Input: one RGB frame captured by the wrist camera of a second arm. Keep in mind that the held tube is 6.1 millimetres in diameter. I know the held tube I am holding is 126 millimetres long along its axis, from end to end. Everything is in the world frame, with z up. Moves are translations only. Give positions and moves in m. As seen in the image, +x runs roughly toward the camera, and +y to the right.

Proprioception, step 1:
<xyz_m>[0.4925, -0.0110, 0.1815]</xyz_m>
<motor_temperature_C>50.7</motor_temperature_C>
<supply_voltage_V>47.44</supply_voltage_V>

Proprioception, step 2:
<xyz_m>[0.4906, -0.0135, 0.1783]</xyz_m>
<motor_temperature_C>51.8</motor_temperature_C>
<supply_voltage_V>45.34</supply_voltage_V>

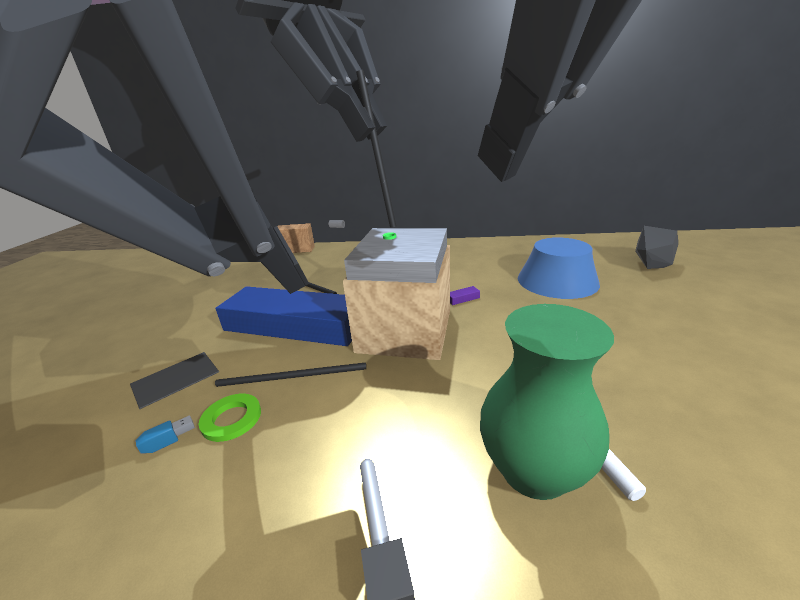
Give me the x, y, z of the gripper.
[0.4906, -0.0135, 0.1783]
